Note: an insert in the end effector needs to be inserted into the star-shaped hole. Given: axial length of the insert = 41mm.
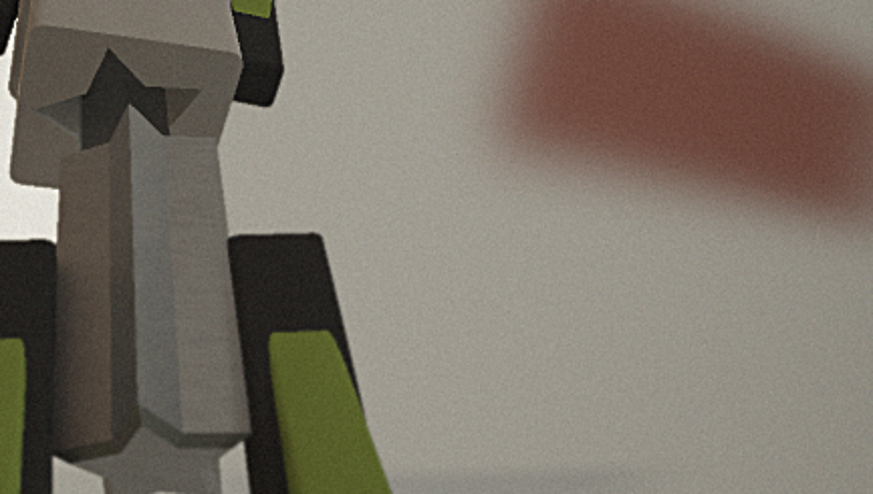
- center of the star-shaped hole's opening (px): (121, 121)
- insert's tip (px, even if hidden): (141, 160)
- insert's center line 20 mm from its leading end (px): (146, 292)
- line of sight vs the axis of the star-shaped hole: 37.1 deg
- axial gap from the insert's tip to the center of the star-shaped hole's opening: 9.6 mm
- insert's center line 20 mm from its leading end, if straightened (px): (148, 287)
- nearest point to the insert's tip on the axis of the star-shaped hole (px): (122, 171)
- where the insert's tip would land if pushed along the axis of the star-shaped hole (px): (138, 111)
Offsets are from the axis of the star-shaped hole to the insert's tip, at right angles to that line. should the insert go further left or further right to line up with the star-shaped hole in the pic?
further left
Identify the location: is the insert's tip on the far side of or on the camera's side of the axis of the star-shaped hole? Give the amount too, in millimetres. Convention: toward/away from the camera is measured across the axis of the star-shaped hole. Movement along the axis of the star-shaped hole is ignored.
1.5 mm to the camera's side
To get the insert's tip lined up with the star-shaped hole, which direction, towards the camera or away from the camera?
away
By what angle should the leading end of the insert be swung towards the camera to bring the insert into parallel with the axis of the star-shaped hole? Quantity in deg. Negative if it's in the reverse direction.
-2.0
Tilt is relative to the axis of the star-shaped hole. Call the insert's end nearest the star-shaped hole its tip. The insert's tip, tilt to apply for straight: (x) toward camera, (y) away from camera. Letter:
y
